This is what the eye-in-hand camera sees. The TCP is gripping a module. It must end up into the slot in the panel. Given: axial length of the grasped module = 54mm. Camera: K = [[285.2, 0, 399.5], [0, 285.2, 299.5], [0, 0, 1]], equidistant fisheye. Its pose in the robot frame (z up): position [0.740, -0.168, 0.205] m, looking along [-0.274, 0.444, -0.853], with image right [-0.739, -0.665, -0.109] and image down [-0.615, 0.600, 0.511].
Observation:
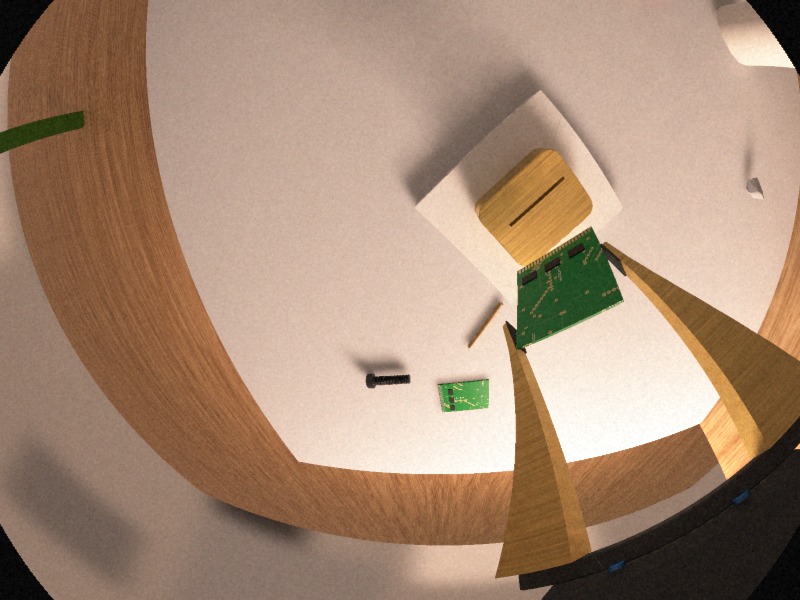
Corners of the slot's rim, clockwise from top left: (509, 224), (563, 176), (565, 178), (511, 227)
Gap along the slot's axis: 42 mm
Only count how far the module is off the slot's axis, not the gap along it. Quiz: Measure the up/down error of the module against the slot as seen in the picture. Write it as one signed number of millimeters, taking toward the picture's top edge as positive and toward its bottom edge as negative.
-18 mm
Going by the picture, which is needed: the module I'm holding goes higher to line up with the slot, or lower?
higher
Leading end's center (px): (553, 250)
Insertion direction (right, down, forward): [0.11, -0.51, 0.85]
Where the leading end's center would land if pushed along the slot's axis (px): (530, 227)
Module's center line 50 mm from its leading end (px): (567, 320)
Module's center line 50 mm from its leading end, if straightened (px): (598, 300)
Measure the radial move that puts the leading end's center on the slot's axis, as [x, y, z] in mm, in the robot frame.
[10.0, -14.7, 0.0]
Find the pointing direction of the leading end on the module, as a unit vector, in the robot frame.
[0.00, -0.30, -0.95]
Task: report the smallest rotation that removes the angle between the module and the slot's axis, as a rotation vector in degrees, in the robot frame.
[17, 0, 0]
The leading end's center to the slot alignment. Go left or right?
Right
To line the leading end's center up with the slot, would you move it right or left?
Right
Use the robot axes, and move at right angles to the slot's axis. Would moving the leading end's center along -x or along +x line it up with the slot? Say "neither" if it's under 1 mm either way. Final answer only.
+x
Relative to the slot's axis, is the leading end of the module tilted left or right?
Right
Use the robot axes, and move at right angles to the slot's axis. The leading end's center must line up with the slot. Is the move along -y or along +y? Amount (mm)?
-y, 15 mm
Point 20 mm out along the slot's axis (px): (549, 208)
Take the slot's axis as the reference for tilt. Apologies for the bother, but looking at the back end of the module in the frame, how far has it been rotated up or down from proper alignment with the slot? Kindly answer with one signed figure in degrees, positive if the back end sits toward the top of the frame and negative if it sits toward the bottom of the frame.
-12.8°
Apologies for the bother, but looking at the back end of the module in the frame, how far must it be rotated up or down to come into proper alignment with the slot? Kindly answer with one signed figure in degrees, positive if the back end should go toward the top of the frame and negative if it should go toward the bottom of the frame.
+12.8°
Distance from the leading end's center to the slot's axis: 18 mm
